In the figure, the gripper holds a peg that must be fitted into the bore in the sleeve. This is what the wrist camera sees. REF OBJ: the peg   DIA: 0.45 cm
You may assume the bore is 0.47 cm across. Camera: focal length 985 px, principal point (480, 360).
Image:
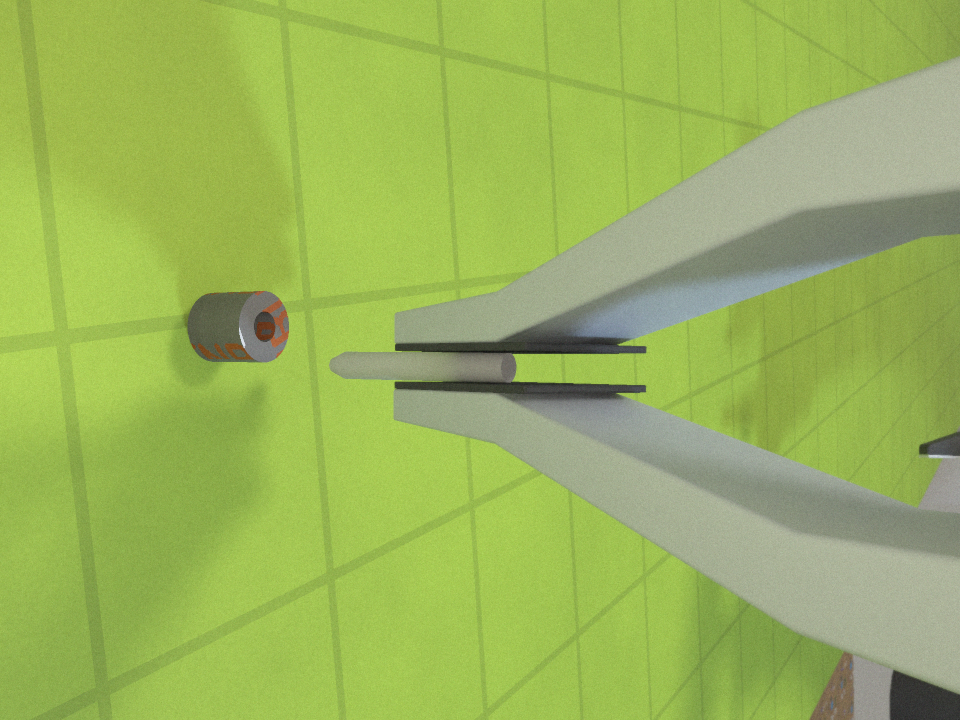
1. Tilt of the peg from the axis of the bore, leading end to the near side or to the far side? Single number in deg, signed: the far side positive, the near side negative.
1

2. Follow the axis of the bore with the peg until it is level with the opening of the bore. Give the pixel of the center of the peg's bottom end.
(327, 365)

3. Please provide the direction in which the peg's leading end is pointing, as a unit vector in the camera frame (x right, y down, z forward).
[-0.85, -0.01, 0.53]

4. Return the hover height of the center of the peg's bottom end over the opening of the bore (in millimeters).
1.3

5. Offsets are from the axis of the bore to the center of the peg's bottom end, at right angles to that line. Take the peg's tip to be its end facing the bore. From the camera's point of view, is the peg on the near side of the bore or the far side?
The far side.

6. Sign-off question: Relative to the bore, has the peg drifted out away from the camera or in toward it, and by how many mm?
Out away from the camera, 14.8 mm

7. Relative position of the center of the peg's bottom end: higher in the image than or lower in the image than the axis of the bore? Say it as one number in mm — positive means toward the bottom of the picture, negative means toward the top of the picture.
6.1

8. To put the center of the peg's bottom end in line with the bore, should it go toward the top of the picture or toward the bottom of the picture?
Up

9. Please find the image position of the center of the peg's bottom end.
(333, 365)

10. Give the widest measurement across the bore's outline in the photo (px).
31

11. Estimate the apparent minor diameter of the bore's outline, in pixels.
21

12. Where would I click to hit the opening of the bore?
(264, 326)

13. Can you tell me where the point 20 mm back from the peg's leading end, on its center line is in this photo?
(433, 366)

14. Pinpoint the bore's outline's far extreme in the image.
(275, 327)

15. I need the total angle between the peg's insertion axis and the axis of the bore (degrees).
1
